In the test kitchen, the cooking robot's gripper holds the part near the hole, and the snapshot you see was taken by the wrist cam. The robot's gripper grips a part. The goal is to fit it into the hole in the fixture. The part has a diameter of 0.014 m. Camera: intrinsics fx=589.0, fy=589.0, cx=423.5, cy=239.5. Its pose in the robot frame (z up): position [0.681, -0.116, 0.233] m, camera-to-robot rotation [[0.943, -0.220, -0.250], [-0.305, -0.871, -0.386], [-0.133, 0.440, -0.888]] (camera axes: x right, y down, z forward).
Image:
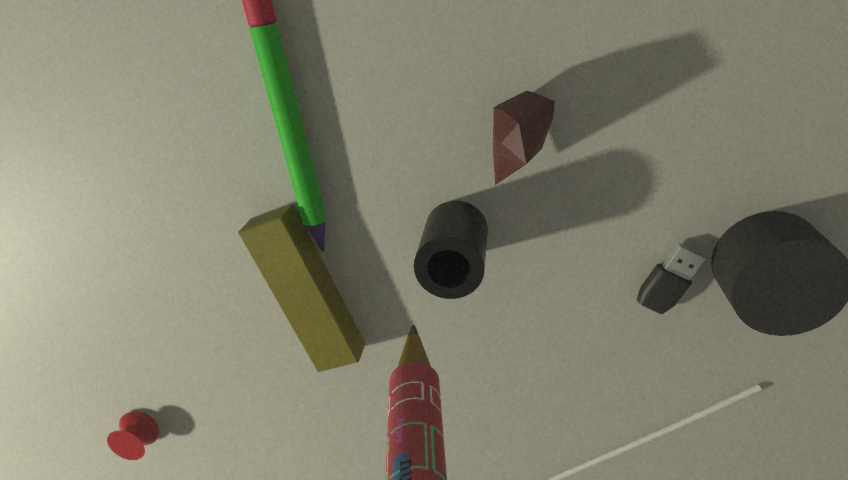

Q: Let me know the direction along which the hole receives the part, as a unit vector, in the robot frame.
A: [0.00, 0.00, -1.00]
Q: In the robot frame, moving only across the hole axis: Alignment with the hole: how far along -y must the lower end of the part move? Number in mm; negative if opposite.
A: +3.4
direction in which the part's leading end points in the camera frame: [-0.03, -0.43, 0.90]
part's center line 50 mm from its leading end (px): (415, 441)
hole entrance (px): (448, 269)
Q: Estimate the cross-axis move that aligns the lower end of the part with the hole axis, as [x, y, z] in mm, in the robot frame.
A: [6.8, -3.4, 0.0]
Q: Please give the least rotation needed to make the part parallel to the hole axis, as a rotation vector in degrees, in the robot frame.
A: [-2, -9, 0]
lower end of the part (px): (413, 326)
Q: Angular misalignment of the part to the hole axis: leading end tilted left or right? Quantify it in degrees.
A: left, 9°
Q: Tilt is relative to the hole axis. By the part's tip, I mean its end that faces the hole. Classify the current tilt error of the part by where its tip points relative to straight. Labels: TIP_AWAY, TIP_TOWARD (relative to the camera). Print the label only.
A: TIP_AWAY
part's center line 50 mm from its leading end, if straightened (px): (383, 442)
